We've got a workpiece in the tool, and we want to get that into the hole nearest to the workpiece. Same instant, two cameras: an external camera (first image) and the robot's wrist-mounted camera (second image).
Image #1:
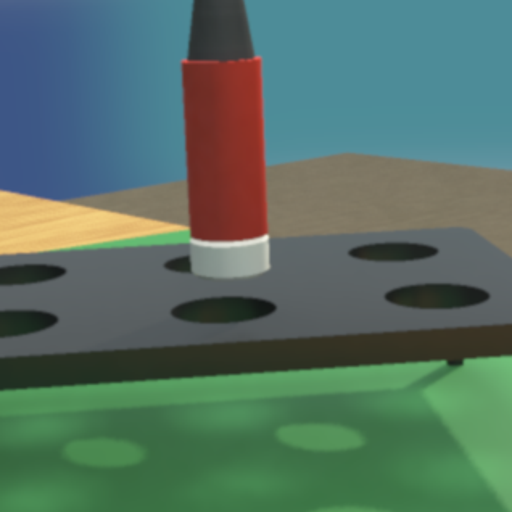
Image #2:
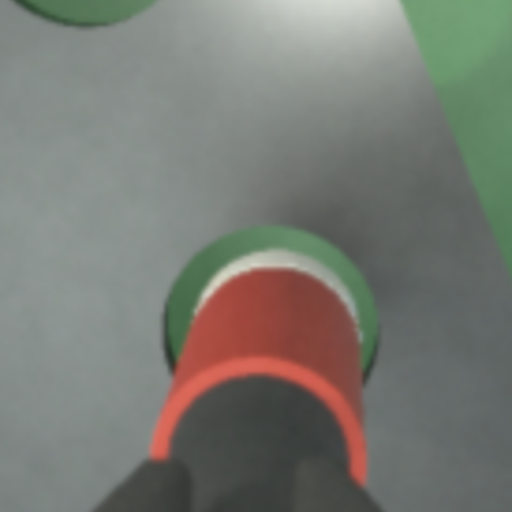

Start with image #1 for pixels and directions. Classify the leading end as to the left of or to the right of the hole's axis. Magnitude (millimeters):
right, 1.9 mm
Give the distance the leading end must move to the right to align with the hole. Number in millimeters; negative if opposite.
-1.9
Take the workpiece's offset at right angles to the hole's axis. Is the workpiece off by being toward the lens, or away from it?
Toward the lens, 1.8 mm.
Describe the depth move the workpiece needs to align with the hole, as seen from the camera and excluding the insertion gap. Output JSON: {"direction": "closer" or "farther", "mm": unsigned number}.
{"direction": "farther", "mm": 1.8}
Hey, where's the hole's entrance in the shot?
(223, 309)
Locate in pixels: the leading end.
(230, 272)
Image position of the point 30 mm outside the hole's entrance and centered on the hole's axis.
(217, 176)
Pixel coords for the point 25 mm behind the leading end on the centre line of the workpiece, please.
(225, 160)
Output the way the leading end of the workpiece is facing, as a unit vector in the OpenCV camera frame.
[0.04, 0.98, 0.20]
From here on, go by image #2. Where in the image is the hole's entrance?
(270, 334)
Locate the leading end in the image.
(277, 330)
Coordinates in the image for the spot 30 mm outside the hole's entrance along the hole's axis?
(258, 407)
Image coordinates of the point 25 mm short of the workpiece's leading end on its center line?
(268, 392)
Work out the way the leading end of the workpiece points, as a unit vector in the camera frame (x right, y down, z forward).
[0.01, -0.27, 0.96]
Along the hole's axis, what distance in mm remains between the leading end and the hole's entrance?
8.7 mm
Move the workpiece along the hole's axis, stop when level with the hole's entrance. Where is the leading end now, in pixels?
(279, 312)
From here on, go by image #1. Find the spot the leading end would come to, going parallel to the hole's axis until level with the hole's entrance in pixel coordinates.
(232, 311)
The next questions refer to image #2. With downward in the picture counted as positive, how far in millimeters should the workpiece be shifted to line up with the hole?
+2.4 mm
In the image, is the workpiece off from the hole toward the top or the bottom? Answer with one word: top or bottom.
top
